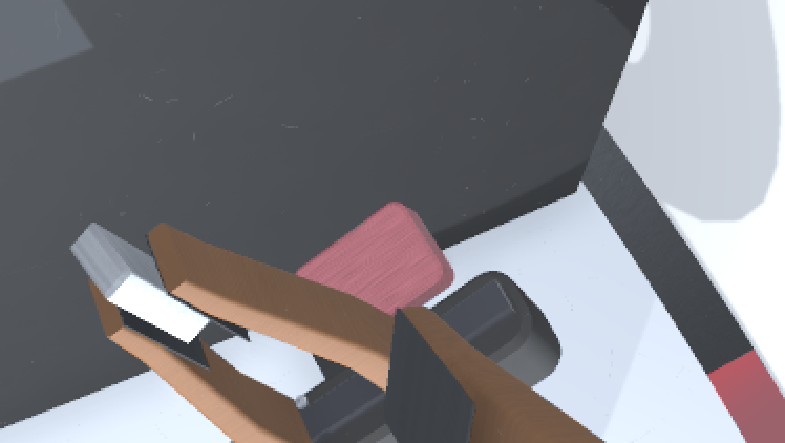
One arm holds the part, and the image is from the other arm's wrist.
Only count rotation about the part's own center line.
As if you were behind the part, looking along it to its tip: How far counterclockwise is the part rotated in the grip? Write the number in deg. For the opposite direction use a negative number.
-15.1

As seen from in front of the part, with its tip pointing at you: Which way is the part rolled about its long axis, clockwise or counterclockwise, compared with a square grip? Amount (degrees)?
15.1° counterclockwise
